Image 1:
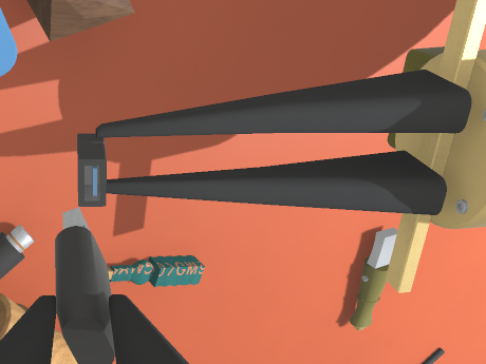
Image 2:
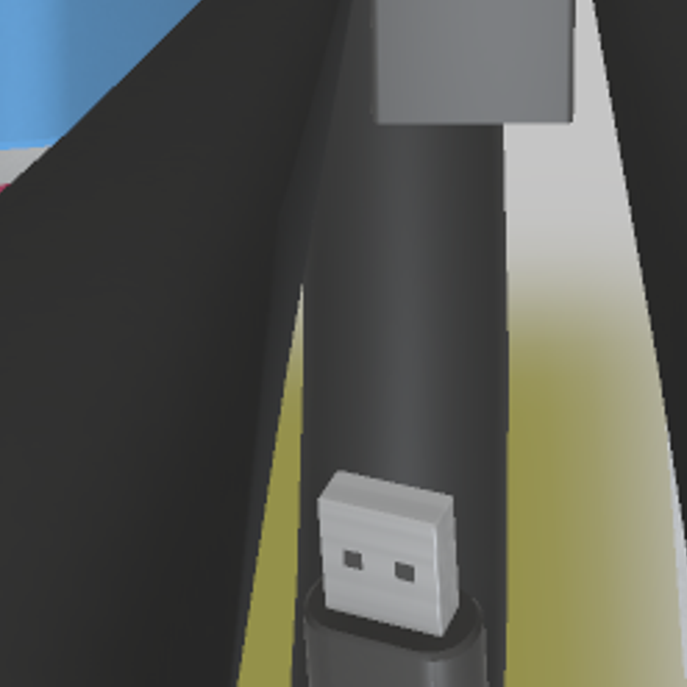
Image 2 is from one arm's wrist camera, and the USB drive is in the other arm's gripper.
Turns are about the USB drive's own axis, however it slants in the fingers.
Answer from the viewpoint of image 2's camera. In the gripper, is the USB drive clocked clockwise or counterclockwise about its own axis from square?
Clockwise
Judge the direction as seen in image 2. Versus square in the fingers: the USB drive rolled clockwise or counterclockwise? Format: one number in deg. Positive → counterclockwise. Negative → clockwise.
-21
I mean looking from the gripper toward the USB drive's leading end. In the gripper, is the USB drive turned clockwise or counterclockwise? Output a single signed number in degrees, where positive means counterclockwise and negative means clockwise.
21
